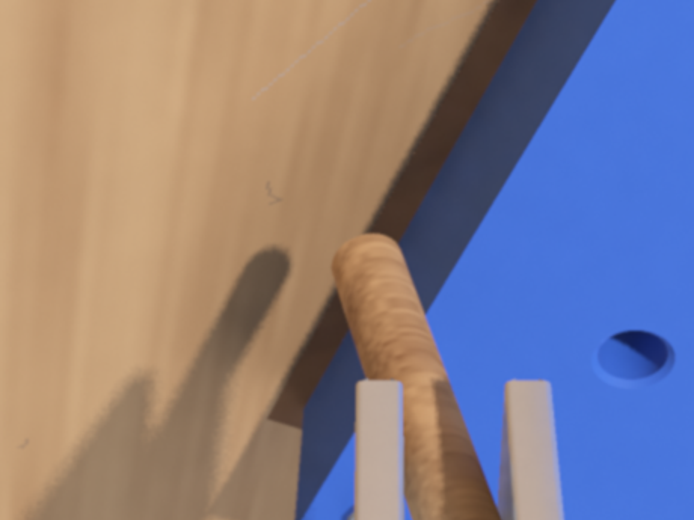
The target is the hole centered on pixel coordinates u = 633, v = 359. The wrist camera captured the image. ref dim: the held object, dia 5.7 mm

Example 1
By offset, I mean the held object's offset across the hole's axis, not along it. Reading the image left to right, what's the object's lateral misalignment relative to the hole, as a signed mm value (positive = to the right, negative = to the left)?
-21.6 mm
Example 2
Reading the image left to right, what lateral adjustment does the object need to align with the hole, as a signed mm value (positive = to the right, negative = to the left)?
+21.6 mm
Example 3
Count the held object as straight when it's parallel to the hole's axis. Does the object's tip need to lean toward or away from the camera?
It needs to lean toward the camera.
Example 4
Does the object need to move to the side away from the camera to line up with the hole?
Yes
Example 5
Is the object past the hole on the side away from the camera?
No
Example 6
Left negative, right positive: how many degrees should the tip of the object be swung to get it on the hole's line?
14.5°
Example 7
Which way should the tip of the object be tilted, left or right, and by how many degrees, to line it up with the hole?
Right, 14.5 degrees
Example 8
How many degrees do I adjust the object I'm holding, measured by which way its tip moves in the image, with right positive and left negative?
14.5°
